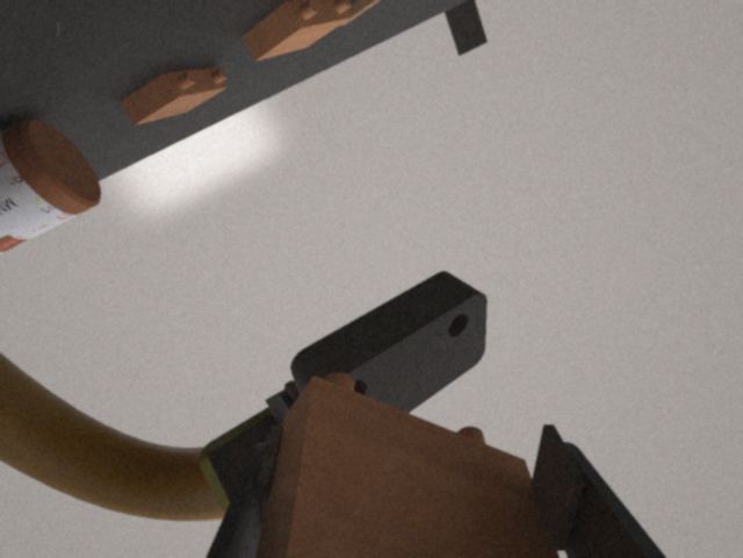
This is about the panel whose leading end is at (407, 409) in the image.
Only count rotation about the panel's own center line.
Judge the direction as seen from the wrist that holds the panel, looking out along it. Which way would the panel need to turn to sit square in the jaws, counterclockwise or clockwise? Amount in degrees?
30° counterclockwise
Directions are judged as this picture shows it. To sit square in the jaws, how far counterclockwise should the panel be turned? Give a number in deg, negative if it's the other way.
30
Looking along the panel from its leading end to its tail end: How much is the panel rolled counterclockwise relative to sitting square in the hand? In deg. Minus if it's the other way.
30
